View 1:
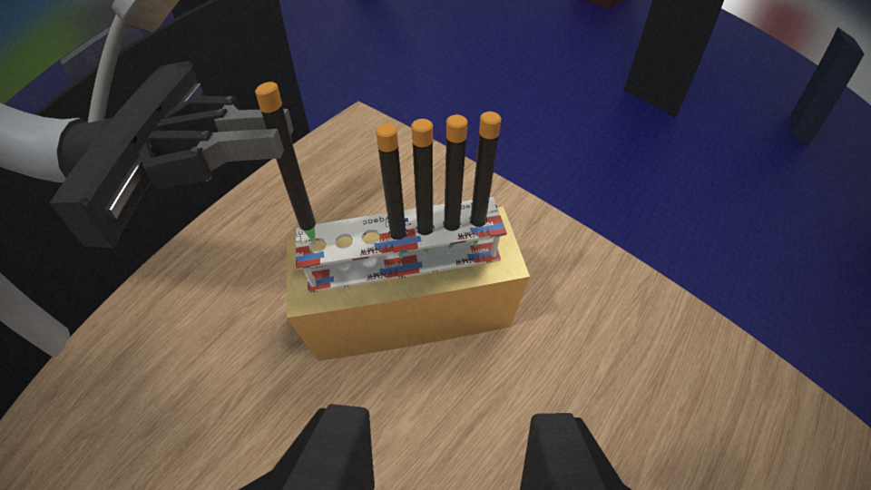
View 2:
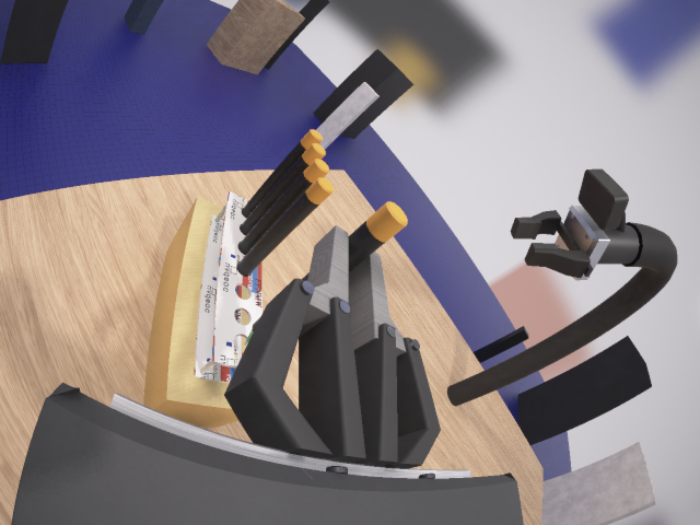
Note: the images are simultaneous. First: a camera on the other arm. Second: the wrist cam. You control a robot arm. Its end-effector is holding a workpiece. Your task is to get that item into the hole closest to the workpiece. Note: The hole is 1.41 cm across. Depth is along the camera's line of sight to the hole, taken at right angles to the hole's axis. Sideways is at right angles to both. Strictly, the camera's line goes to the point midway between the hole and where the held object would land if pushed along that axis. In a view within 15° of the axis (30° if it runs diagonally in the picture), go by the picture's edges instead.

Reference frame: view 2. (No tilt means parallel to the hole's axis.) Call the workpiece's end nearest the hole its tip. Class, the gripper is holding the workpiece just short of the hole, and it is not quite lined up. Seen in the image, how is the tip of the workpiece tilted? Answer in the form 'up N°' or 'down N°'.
down 2°
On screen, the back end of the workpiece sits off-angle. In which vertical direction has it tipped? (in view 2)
Up
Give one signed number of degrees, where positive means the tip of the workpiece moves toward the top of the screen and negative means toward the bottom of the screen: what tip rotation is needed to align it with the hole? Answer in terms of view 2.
2
